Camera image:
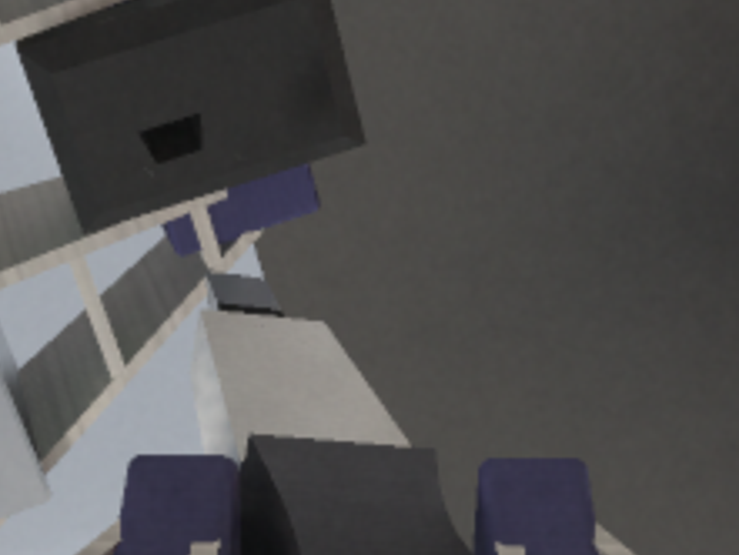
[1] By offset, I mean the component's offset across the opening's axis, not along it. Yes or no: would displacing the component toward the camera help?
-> Yes

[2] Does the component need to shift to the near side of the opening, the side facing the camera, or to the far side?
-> near

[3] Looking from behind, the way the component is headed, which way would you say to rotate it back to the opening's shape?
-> Counterclockwise.
